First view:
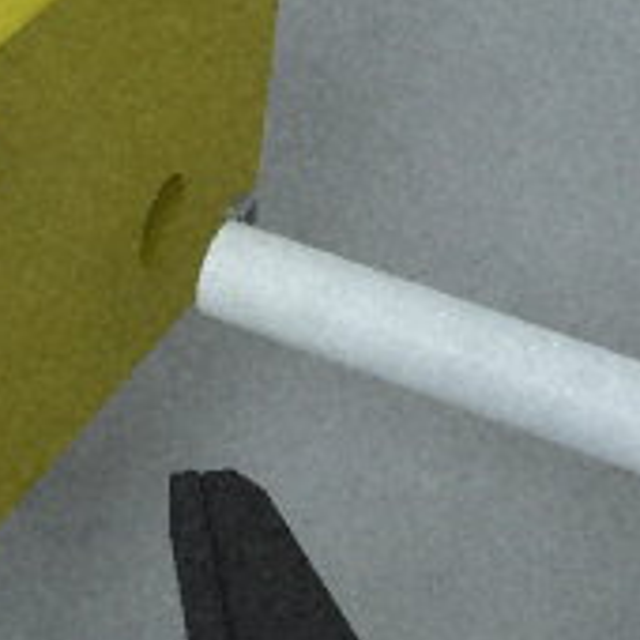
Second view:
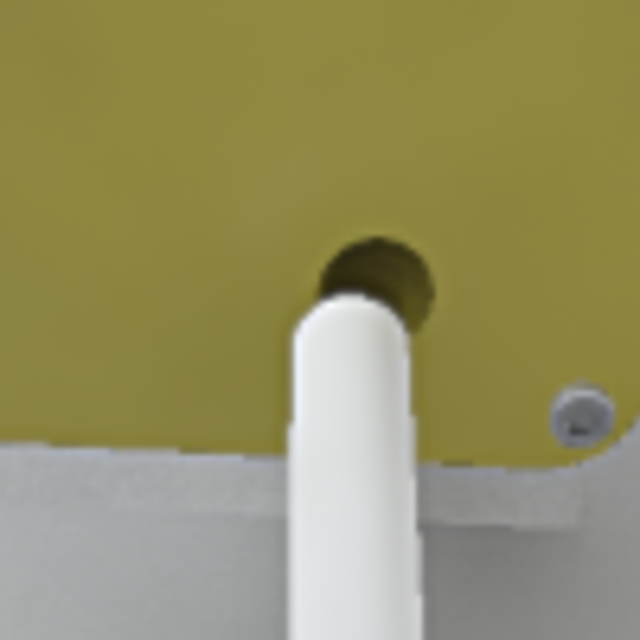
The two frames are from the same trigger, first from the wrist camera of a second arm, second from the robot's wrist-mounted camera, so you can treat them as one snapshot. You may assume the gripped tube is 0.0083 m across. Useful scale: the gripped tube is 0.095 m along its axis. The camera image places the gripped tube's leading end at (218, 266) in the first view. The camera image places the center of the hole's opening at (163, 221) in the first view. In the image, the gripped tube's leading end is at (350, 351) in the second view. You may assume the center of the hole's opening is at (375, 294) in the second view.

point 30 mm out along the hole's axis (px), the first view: (495, 338)
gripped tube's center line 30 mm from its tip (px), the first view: (560, 388)
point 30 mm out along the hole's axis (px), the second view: (384, 526)
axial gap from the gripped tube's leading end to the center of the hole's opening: 0.0062 m
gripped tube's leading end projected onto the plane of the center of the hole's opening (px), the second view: (349, 308)
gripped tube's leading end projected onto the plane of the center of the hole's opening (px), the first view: (152, 243)
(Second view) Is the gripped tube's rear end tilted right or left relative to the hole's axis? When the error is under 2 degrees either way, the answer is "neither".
neither
